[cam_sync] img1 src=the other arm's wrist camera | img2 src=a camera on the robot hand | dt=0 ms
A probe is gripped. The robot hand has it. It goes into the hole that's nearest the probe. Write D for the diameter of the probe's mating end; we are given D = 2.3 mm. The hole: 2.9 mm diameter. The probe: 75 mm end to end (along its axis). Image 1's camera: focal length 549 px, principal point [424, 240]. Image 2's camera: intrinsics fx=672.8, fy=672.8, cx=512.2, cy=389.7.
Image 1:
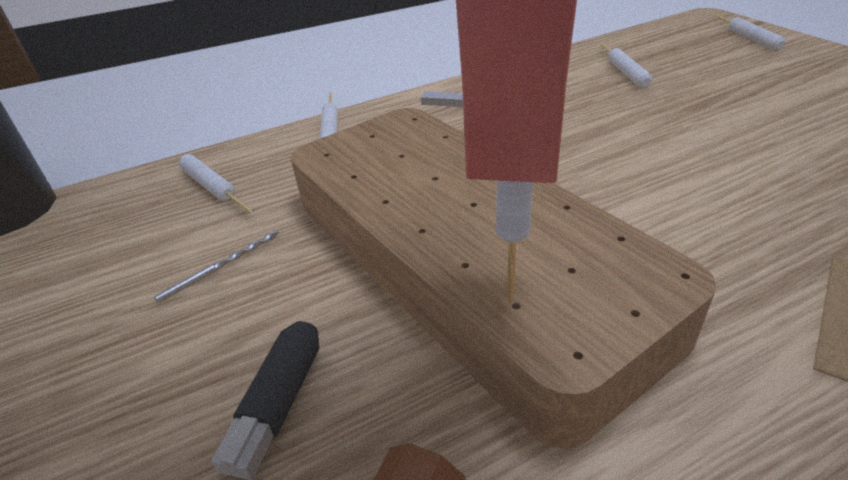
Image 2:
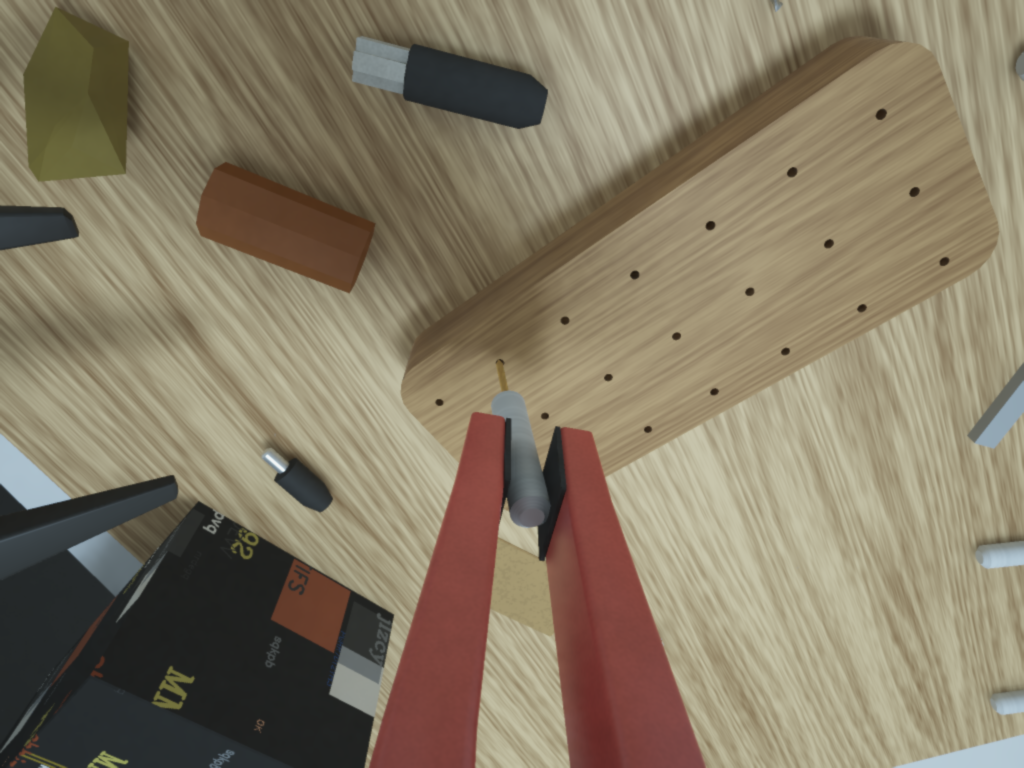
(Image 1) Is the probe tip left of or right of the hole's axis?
Left

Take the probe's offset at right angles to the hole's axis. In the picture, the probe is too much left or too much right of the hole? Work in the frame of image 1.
Too much left

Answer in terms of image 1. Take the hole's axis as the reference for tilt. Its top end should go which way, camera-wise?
Toward the camera.

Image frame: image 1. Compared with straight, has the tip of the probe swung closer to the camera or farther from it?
closer

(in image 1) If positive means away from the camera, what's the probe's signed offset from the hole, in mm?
-0.7 mm
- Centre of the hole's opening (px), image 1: [516, 306]
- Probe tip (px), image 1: [509, 303]
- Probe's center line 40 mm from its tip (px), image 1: [514, 191]
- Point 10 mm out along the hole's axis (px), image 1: [517, 283]
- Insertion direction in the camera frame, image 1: [0.07, 0.77, 0.63]
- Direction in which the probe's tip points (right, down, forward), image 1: [0.05, 0.85, 0.53]
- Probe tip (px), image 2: [498, 359]
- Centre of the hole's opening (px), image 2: [499, 363]
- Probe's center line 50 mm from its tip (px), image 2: [518, 453]
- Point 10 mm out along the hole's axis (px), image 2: [499, 378]
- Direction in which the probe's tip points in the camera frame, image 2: [-0.12, -0.53, 0.84]
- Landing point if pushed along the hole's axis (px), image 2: [498, 357]
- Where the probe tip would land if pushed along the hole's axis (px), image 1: [509, 307]

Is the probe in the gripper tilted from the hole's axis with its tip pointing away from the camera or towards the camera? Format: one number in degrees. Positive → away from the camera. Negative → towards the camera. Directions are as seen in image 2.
-1
